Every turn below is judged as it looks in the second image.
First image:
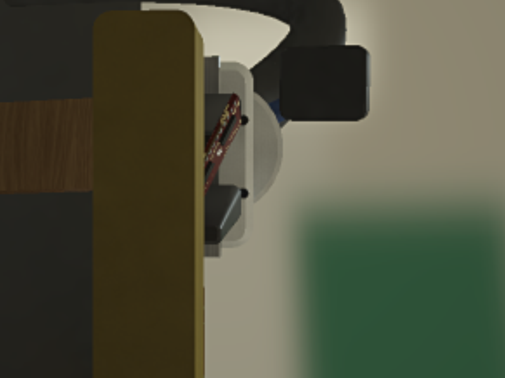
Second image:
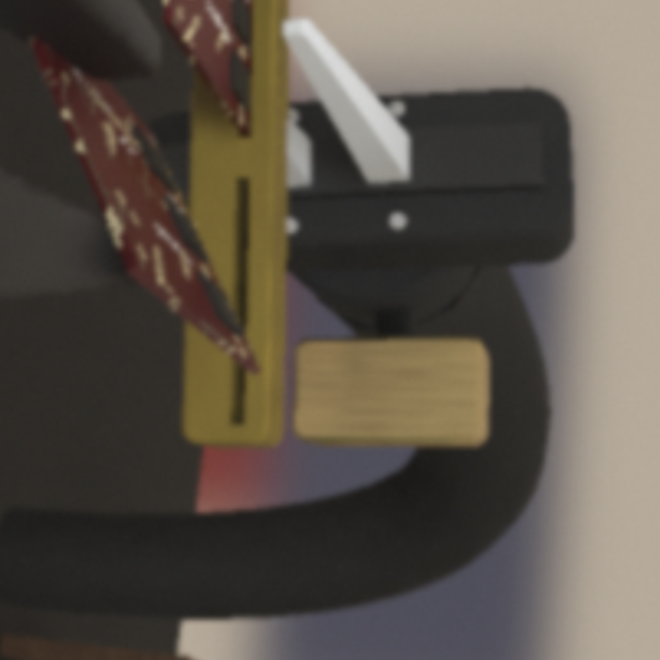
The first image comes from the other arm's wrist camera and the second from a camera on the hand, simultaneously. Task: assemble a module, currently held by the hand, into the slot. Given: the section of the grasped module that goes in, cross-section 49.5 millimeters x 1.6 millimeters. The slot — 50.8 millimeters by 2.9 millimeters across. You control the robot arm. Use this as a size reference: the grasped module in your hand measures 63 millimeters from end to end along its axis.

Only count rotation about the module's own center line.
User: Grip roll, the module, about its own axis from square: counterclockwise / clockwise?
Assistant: Counterclockwise
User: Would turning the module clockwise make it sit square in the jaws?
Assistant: Yes
